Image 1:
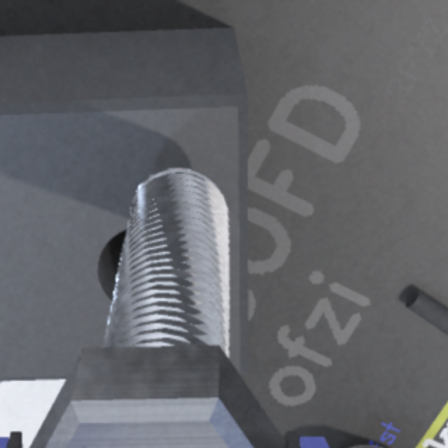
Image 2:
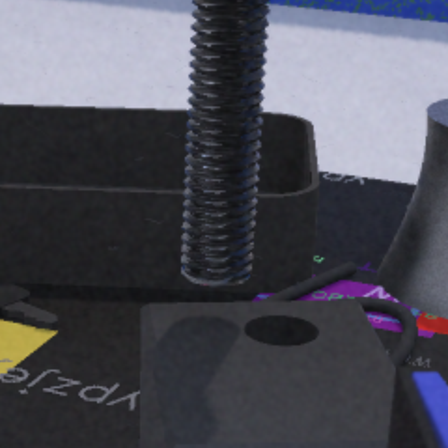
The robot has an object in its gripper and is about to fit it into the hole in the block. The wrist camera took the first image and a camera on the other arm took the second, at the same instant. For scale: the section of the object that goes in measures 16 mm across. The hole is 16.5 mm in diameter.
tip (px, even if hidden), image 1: (179, 213)
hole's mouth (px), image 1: (144, 270)
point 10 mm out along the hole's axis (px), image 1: (143, 293)
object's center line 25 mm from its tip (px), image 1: (173, 274)
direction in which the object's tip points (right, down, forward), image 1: [0.05, -0.49, 0.87]
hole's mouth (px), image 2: (281, 330)
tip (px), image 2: (215, 274)
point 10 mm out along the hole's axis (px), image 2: (284, 288)
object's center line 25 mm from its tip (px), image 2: (222, 166)
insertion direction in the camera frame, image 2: [0.00, 0.90, 0.43]
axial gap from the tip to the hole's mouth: 11 mm
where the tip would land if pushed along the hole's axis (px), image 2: (214, 319)
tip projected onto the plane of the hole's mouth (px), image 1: (179, 191)
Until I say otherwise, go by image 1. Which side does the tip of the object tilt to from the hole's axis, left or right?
right
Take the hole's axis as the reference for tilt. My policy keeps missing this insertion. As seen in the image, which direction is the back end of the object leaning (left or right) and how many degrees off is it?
Left, 2.2 degrees
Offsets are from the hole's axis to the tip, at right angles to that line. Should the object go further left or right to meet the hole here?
left
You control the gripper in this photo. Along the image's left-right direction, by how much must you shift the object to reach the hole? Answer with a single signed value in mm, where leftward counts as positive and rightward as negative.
+6 mm
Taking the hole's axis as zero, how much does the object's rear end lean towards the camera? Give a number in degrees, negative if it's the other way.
-0.8
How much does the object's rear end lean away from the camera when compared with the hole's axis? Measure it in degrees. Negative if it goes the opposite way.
+0.8
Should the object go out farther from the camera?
Yes
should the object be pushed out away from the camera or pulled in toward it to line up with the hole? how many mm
pushed out away from the camera, 14 mm
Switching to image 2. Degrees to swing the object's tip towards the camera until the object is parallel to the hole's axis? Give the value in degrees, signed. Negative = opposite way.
+2.1
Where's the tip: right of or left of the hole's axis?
left
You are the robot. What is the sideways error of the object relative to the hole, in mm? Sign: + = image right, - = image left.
-15 mm
